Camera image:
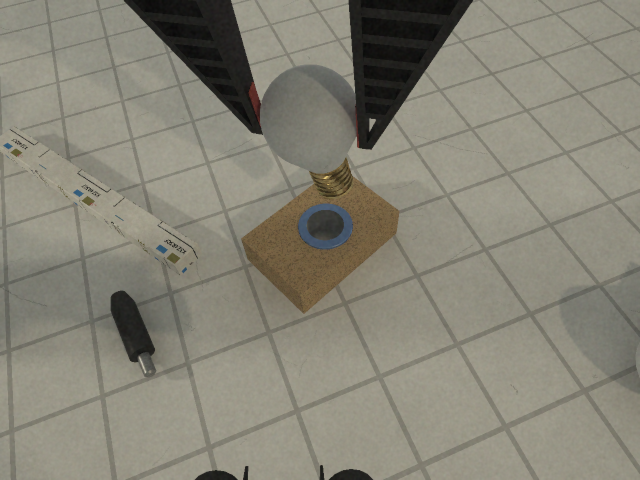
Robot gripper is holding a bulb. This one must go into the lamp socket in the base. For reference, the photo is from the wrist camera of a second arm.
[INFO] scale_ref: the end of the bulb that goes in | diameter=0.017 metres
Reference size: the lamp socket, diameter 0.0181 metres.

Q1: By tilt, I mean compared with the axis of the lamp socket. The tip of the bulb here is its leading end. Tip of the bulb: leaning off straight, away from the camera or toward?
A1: Toward
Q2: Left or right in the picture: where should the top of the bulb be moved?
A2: Right
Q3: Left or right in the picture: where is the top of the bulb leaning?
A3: Left
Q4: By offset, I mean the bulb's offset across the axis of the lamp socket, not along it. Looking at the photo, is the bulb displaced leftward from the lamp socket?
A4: No
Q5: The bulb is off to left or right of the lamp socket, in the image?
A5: Right
